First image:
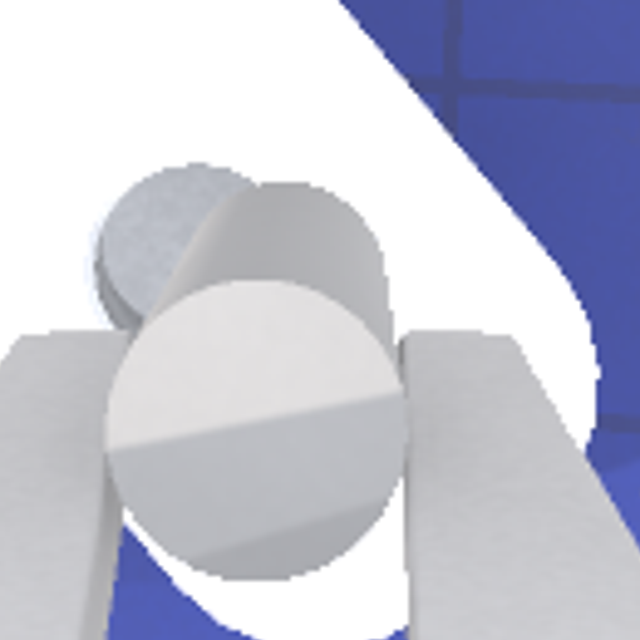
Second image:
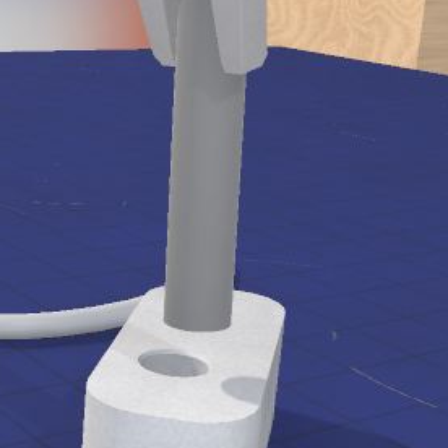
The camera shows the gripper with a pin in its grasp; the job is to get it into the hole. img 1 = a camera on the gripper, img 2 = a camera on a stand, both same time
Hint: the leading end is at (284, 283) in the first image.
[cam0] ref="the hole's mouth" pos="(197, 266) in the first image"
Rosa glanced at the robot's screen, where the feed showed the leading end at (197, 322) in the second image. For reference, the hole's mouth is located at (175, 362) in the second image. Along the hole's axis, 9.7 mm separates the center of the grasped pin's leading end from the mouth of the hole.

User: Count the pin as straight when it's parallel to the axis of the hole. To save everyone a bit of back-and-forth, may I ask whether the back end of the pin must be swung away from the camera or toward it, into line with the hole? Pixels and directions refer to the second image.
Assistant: Toward

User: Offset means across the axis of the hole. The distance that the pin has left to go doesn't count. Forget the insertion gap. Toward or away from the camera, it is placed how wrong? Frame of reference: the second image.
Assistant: Too much toward the camera

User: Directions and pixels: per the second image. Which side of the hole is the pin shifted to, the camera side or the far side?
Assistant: The camera side, 3.8 mm.

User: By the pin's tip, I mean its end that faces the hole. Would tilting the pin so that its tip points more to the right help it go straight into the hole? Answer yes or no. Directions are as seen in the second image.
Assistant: no

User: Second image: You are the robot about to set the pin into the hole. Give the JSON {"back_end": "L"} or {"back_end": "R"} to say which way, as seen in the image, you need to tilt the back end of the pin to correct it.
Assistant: {"back_end": "R"}
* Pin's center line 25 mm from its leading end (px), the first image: (276, 327)
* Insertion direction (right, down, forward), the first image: [-0.05, 0.05, 1.00]
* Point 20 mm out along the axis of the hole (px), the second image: (184, 259)
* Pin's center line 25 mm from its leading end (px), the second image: (204, 185)
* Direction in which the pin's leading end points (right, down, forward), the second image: [-0.02, 0.97, 0.24]
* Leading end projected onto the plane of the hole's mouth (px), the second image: (192, 372)
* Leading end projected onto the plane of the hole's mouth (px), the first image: (279, 269)
